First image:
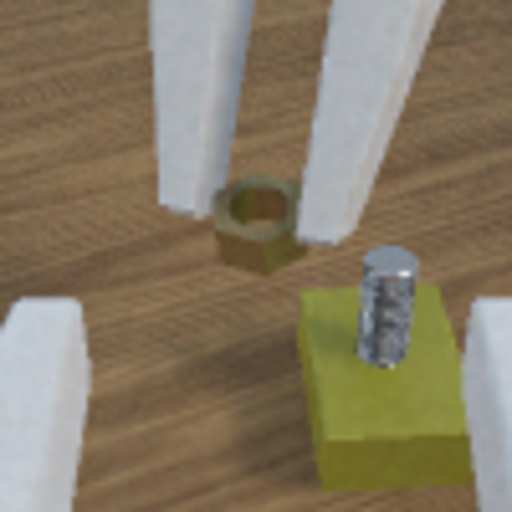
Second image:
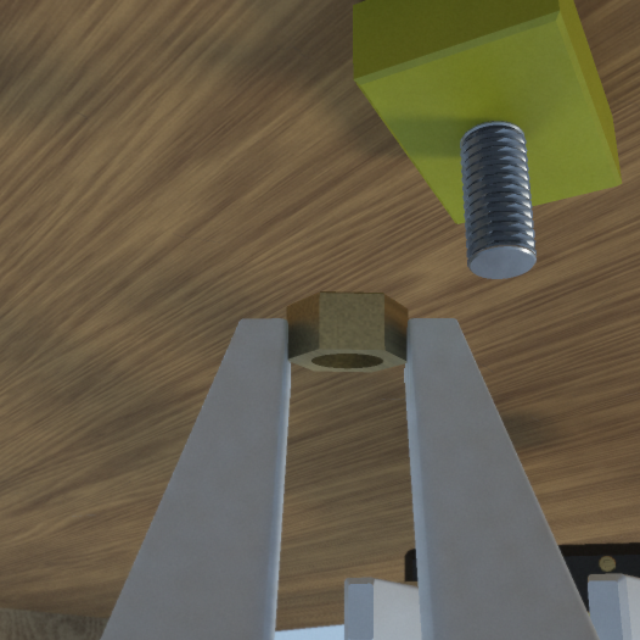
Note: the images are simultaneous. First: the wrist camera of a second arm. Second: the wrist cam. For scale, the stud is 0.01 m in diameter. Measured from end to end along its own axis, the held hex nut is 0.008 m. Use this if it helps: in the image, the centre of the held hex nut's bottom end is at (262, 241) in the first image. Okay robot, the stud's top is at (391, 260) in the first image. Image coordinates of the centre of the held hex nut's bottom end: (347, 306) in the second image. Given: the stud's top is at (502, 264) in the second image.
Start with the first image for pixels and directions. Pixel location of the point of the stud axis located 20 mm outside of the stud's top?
(399, 165)
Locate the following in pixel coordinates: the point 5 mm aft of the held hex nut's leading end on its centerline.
(260, 221)
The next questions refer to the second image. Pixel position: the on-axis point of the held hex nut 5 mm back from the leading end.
(347, 338)
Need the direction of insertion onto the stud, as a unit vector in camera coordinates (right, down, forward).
[0.02, -0.92, 0.39]
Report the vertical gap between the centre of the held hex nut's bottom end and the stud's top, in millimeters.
3.1 mm
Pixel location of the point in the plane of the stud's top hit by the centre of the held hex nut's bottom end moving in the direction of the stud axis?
(347, 288)
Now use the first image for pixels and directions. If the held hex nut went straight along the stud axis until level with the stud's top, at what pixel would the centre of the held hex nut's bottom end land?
(261, 255)
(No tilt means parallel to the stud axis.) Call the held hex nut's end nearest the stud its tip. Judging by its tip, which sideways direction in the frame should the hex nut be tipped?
Left
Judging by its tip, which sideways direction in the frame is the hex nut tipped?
Right
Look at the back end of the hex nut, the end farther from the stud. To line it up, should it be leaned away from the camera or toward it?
Away
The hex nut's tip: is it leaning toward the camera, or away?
away
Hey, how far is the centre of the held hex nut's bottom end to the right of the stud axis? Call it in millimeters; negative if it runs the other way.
-23.4
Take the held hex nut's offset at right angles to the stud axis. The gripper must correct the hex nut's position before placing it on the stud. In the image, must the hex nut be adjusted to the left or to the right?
To the right
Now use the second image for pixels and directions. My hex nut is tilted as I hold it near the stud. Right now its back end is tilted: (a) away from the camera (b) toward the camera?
a
